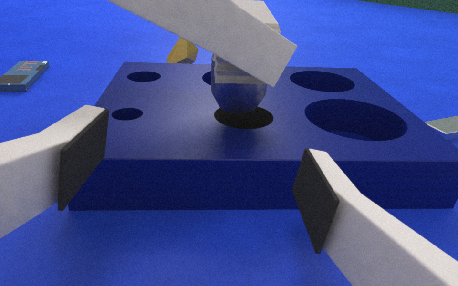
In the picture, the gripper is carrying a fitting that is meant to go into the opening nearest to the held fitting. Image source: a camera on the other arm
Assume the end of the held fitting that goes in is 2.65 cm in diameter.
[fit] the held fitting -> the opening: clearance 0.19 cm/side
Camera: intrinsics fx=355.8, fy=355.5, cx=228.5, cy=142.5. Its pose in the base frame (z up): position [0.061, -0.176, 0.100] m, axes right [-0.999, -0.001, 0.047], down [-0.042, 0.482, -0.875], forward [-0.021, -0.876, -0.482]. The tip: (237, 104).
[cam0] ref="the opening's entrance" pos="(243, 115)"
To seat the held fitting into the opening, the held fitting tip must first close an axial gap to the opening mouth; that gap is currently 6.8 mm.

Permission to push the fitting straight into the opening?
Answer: No. Swing the fitting's tail end 4 deg away from the camera, pivoting on its tip. Shift the fitting 3.5 mm right and 2.2 mm away from the camera. Then push it straight in.
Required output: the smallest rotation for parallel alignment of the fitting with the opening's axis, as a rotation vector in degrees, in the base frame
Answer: [4, 0, 0]
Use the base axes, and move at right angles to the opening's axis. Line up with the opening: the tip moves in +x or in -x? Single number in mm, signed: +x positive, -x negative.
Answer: -3.6
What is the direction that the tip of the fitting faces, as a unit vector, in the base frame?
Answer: [0.00, -0.08, -1.00]
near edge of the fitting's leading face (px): (236, 113)
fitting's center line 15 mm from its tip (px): (239, 76)
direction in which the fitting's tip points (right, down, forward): [-0.05, 0.84, 0.55]
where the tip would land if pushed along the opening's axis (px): (236, 117)
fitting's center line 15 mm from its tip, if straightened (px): (239, 75)
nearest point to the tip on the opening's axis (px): (244, 103)
